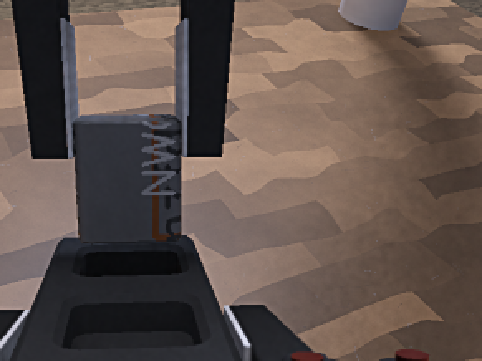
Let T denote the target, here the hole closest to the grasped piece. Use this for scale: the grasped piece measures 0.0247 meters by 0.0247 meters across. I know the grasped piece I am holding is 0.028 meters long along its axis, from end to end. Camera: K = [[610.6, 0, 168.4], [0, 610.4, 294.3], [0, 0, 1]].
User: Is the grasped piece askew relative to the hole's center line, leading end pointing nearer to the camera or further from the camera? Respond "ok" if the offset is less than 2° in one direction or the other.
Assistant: ok

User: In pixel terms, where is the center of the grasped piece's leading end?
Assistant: [129, 231]

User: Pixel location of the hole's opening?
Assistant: [130, 258]

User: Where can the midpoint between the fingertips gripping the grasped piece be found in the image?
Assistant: [127, 152]

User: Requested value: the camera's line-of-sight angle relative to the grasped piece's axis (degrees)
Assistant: 76.4

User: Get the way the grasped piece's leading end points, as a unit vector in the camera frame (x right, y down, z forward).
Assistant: [0.00, 0.94, 0.34]

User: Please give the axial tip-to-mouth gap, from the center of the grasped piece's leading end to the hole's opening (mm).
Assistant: 7

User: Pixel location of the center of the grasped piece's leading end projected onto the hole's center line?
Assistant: [129, 231]

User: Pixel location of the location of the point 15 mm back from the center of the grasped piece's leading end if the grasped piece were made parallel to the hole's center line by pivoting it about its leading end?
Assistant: [128, 171]

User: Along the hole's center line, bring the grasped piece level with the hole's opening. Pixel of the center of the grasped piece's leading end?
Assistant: [130, 258]
